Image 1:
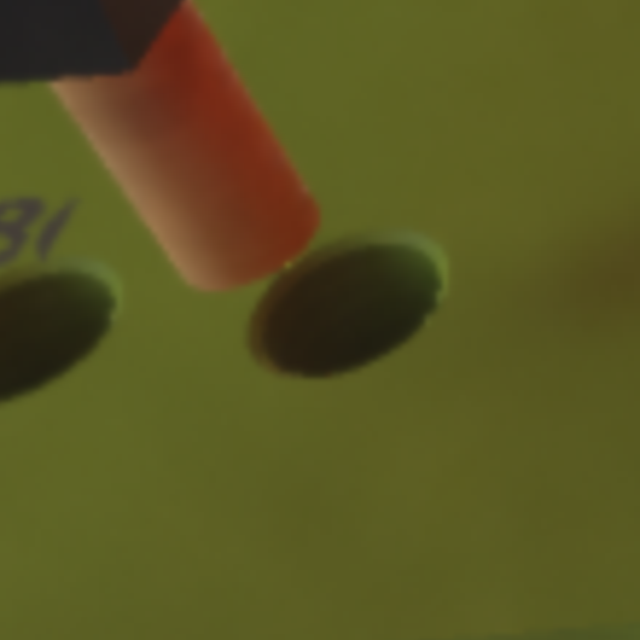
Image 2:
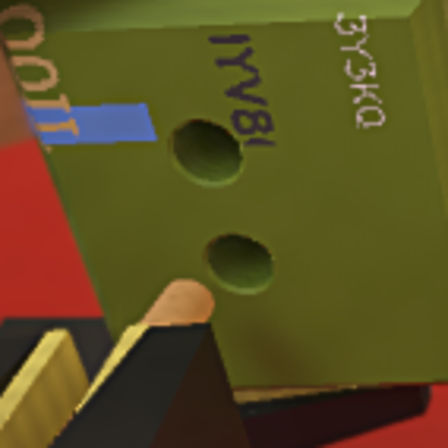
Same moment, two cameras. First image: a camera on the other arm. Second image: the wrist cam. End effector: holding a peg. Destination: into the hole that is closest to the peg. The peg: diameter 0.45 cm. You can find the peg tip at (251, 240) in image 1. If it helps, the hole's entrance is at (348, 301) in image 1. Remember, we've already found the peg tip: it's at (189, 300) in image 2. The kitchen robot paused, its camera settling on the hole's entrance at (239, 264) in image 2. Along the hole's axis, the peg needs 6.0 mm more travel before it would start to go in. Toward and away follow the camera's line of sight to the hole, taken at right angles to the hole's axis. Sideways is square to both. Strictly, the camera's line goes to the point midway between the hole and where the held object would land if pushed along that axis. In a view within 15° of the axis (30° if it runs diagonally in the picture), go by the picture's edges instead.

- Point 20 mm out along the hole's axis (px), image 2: (150, 400)
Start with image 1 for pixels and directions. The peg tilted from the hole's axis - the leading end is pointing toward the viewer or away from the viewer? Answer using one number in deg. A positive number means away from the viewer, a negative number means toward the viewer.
-4
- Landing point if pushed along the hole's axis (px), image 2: (214, 264)
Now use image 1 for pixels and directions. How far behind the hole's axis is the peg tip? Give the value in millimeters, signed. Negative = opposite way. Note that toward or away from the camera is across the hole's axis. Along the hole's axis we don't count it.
-1.9
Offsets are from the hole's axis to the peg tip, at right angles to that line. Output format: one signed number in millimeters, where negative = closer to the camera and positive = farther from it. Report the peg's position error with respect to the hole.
-1.9
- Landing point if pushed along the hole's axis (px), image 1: (322, 355)
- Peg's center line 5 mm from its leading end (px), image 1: (181, 132)
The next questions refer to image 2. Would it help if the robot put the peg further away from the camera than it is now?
No
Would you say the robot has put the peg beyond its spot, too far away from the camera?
Yes
